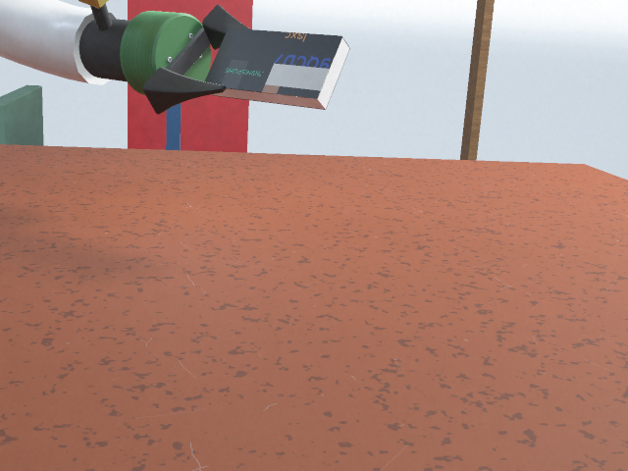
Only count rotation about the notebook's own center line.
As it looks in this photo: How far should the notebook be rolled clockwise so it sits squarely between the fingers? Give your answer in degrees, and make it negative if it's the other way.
19

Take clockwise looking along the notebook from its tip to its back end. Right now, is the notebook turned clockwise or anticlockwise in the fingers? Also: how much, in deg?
19° anticlockwise

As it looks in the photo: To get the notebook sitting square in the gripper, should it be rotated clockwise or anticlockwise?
Clockwise
